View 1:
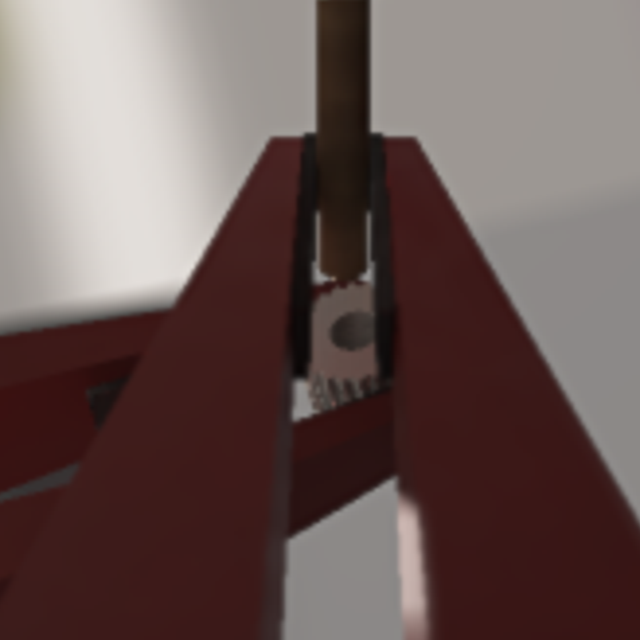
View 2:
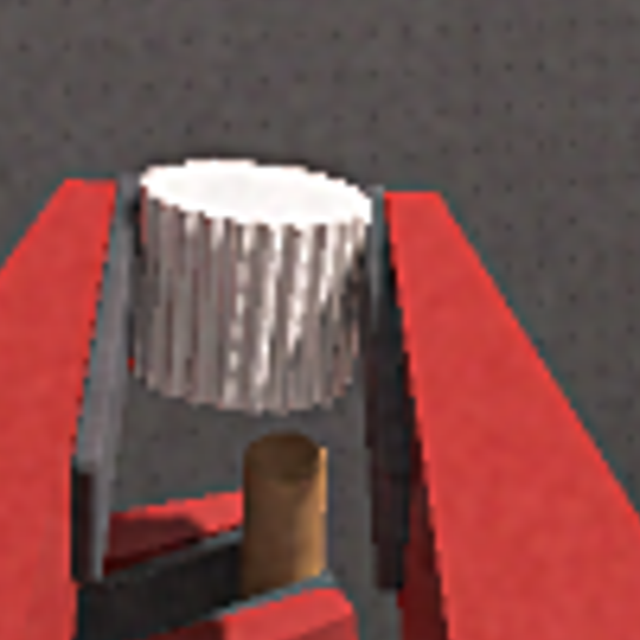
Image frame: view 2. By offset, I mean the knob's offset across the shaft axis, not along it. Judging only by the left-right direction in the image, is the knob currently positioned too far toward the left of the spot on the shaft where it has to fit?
Yes
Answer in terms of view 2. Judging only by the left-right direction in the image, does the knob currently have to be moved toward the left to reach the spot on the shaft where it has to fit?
No
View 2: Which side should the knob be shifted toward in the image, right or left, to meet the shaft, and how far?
Right, 4 mm
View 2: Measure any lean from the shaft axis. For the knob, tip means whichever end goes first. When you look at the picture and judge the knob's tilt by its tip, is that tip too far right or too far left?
The tip is too far left.
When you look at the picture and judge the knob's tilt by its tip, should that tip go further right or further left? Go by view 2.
The tip should go further right.
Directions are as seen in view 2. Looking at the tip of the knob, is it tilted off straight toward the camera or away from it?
Toward
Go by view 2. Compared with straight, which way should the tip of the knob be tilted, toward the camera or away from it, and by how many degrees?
Away from the camera, 14°
